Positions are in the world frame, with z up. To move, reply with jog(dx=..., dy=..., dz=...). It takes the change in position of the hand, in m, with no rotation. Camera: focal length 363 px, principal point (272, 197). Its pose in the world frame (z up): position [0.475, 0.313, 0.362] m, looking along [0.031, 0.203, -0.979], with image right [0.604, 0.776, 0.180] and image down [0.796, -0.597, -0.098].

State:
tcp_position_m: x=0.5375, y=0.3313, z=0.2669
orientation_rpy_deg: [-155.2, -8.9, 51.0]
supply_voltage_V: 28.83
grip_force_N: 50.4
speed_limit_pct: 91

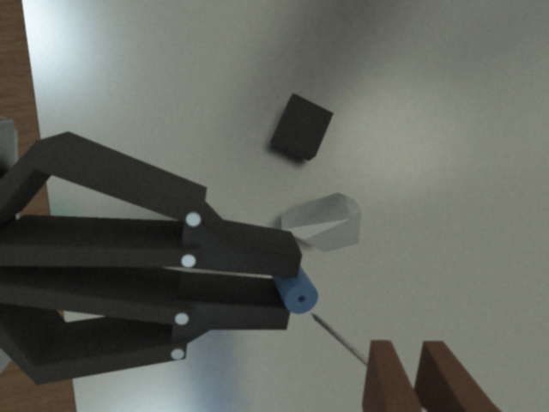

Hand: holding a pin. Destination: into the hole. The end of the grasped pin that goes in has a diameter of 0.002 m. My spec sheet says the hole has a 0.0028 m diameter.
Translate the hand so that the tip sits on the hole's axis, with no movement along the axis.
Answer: jog(dx=-0.0011, dy=-0.0003, dz=0.0004)
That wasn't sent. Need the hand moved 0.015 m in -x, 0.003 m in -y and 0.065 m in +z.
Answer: jog(dx=-0.0150, dy=-0.0030, dz=0.0650)
